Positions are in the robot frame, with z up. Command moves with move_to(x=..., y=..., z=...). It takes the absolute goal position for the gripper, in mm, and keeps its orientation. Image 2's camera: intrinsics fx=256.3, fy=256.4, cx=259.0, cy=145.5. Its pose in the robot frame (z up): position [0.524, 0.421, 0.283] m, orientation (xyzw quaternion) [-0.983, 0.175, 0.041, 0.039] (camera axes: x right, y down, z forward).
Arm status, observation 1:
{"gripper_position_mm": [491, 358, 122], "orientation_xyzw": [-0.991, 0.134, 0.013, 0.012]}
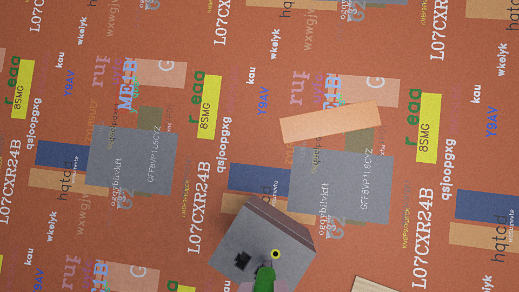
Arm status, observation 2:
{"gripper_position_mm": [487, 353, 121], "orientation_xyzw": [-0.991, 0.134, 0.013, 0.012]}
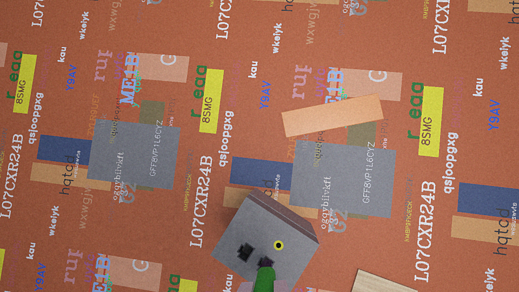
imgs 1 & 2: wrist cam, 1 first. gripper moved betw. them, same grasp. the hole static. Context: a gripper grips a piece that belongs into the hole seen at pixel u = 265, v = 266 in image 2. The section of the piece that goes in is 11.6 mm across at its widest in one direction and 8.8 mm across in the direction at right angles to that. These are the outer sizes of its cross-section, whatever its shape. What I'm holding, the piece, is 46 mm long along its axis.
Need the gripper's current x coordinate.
487 mm

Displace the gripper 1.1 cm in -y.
move_to(x=487, y=342, z=121)

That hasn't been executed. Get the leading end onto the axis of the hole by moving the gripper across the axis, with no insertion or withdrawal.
move_to(x=483, y=349, z=121)

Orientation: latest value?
[-0.991, 0.134, 0.013, 0.012]
